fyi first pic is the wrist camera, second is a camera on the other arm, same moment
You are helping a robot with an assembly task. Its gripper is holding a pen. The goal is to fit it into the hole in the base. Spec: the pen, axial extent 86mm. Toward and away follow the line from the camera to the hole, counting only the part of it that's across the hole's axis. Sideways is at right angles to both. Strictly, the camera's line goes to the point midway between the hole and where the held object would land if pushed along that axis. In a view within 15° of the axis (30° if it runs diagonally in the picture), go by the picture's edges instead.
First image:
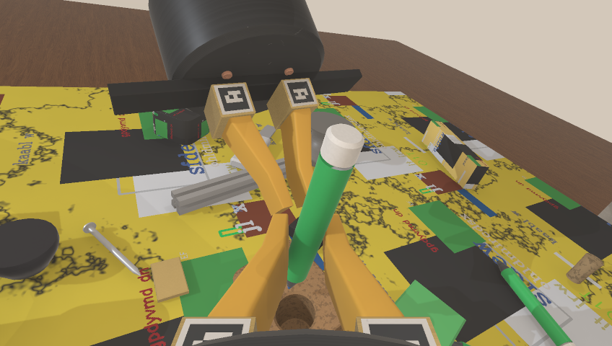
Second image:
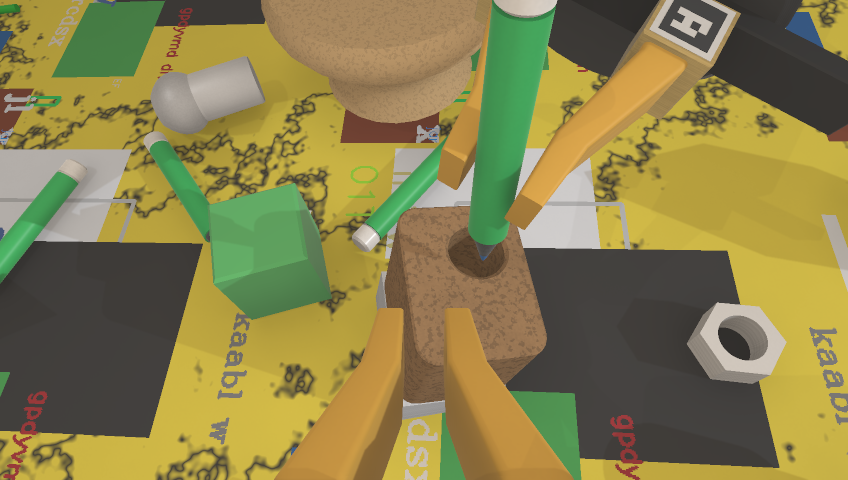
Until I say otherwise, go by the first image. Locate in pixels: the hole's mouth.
(295, 312)
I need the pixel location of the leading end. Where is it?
(288, 288)
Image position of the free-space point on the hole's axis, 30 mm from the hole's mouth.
(296, 278)
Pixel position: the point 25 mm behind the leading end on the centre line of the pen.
(300, 257)
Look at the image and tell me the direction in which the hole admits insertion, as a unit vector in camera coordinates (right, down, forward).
[-0.03, 0.73, 0.68]
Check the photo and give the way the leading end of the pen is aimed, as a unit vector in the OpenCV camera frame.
[-0.21, 0.71, 0.67]
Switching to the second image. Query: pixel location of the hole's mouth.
(477, 249)
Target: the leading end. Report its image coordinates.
(483, 258)
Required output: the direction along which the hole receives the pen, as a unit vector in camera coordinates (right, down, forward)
[-0.15, 0.49, 0.86]
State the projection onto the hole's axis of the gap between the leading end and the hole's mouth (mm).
8.4
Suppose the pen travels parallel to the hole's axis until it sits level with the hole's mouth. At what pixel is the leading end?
(476, 272)
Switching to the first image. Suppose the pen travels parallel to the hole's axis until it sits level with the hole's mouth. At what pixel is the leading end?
(289, 296)
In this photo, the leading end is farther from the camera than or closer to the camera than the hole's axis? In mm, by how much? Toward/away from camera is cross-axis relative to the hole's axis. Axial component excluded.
7.1 mm farther
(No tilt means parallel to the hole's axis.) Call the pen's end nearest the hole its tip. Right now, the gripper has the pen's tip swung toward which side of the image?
Left
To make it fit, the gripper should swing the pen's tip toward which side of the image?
Right
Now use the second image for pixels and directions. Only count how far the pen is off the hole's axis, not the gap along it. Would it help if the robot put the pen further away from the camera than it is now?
Yes
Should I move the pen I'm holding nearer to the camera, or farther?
I should move it farther.
